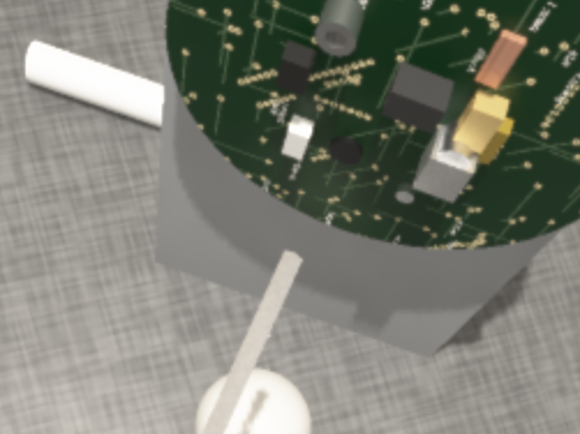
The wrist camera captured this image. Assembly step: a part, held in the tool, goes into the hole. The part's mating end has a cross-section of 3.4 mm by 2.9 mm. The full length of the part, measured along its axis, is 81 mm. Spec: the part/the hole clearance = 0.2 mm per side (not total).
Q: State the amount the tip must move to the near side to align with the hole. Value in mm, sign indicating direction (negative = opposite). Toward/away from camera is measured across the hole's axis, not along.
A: 1.8
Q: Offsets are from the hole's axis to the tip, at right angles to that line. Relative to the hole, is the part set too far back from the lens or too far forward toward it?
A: Too far back from the lens, 1.8 mm.
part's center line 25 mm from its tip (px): (226, 404)
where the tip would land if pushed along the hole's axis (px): (356, 56)
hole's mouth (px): (335, 39)
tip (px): (293, 256)
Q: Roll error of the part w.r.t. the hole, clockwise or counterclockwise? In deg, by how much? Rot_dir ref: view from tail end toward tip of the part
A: Hard to tell from this view: probably between 27° clockwise and 6° counterclockwise. I'd look again from closer, or from another side.
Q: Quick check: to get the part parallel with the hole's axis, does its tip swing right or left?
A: left
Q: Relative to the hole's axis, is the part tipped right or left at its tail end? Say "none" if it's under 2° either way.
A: left
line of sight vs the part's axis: 63°
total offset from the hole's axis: 4.2 mm
